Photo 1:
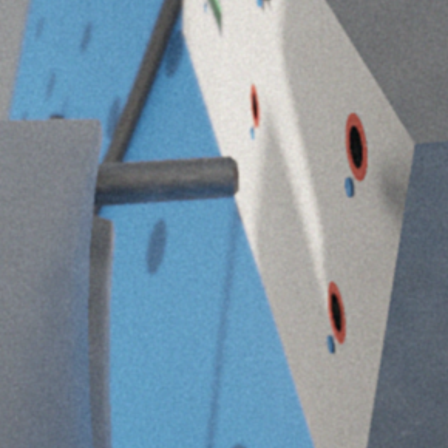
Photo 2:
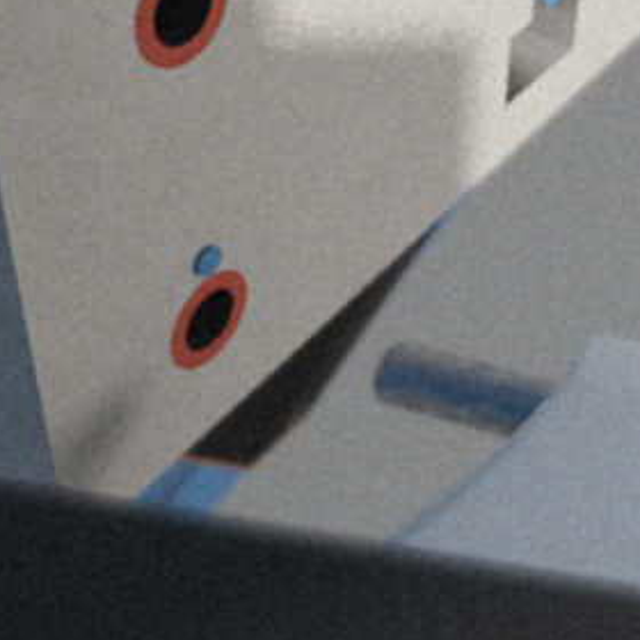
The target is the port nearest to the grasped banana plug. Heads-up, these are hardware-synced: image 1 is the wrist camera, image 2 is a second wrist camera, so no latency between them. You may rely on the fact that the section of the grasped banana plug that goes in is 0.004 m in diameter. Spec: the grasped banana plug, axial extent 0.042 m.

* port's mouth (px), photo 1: [356, 146]
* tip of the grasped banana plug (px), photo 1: [238, 176]
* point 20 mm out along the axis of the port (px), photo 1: [150, 167]
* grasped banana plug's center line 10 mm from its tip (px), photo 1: [132, 182]
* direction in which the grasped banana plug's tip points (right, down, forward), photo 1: [0.99, -0.05, 0.10]
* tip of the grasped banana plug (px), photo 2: [384, 369]
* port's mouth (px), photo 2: [209, 319]
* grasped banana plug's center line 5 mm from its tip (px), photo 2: [465, 391]
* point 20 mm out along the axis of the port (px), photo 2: [513, 434]
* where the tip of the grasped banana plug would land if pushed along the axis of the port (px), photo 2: [204, 300]
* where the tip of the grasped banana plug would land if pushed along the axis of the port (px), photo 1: [355, 163]
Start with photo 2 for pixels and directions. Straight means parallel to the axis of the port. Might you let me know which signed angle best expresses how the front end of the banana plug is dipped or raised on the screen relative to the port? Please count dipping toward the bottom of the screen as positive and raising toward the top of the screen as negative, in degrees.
+5°
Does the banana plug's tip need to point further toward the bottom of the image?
No
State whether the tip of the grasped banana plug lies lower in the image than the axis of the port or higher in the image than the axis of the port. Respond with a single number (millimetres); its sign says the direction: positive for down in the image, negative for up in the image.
-0.9
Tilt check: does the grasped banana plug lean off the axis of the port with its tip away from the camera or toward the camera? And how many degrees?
2° toward
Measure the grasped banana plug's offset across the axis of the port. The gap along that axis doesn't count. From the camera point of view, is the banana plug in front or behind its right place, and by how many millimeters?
In front, 1.6 mm
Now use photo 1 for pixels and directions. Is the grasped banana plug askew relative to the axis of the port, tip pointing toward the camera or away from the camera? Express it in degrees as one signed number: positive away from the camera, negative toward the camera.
-5
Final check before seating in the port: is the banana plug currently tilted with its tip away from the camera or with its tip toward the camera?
It is tilted with its tip 5° toward the camera.
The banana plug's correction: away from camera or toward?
Toward the camera.
